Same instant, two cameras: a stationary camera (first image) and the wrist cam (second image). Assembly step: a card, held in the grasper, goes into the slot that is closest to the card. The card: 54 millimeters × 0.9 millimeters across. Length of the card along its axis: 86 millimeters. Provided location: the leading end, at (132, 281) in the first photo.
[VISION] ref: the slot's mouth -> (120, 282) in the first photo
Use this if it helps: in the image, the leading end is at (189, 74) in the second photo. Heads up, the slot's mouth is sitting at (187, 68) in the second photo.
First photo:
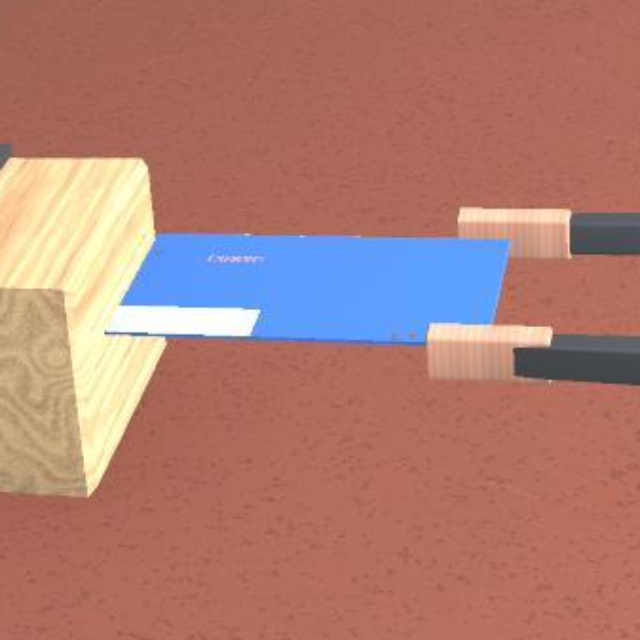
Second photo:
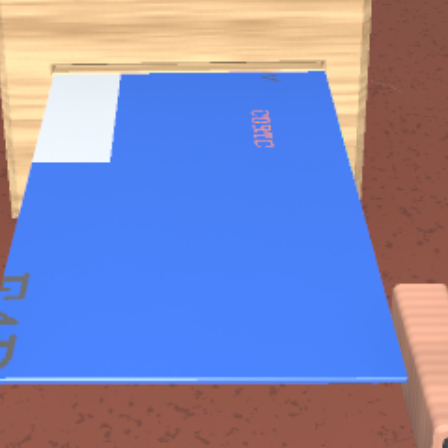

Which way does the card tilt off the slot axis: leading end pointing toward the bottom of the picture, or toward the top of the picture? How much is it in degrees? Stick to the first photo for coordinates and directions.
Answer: 0°
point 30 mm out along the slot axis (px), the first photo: (243, 285)
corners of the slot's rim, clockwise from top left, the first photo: (146, 233), (146, 239), (93, 335), (92, 329)
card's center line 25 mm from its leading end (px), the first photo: (234, 284)
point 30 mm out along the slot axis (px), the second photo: (188, 144)
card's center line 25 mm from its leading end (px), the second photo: (189, 137)
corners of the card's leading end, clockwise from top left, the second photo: (61, 73), (318, 70), (317, 74), (61, 77)
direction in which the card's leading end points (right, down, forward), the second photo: [0.02, -0.39, 0.92]
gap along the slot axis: 3 mm
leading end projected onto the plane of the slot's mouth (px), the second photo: (188, 68)
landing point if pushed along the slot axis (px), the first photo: (120, 281)
